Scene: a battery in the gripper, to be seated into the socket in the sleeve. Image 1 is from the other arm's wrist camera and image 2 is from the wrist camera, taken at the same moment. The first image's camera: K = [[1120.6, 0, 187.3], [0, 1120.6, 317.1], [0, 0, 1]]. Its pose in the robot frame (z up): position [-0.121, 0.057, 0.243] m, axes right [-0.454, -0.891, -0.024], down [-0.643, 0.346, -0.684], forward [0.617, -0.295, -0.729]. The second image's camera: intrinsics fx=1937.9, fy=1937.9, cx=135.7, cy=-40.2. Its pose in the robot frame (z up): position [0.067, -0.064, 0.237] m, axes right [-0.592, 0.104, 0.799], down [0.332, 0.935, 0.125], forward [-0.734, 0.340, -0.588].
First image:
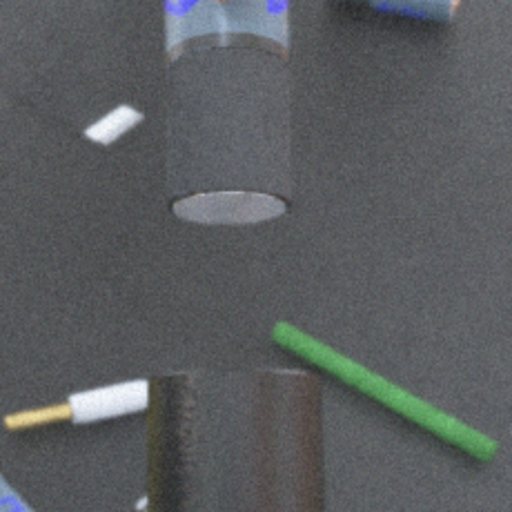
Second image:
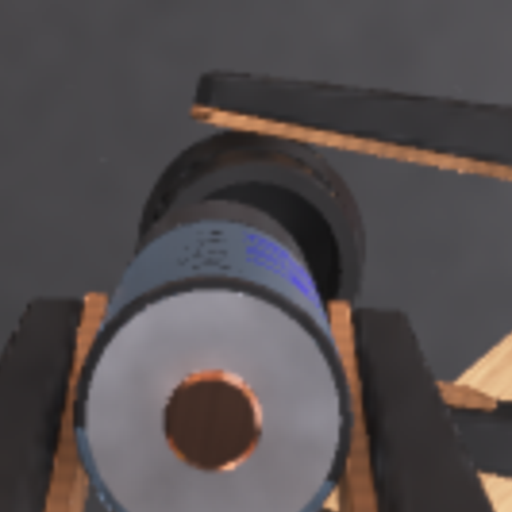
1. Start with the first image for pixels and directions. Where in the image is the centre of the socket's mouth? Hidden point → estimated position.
[234, 379]
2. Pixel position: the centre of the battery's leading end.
[229, 209]
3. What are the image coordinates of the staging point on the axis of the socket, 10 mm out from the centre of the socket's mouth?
[232, 288]
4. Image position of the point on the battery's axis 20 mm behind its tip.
[227, 44]
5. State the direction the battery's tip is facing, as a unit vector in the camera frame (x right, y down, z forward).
[0.01, 0.98, -0.18]
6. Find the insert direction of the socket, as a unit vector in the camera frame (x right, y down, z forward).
[0.01, 0.98, -0.18]
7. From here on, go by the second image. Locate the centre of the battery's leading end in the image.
[217, 293]
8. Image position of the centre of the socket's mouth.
[254, 268]
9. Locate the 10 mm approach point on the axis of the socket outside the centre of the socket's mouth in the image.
[256, 282]
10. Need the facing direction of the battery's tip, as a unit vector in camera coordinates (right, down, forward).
[0.05, 0.05, 1.00]
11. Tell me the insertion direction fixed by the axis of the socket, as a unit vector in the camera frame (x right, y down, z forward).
[0.04, 0.05, 1.00]
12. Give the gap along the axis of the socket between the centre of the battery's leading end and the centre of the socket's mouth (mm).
20 mm
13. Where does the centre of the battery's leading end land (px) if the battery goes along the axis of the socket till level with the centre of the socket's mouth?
[218, 264]
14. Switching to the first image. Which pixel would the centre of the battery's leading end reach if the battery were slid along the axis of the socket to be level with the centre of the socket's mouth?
[231, 382]
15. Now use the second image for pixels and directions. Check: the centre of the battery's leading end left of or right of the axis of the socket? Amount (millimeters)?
left, 3 mm
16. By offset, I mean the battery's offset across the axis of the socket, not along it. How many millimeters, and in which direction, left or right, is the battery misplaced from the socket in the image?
3 mm, left
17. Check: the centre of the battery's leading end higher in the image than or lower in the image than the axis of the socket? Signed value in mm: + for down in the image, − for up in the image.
0
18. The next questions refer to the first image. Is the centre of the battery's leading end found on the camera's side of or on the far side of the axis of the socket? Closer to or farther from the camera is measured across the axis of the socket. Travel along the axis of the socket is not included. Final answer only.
far side
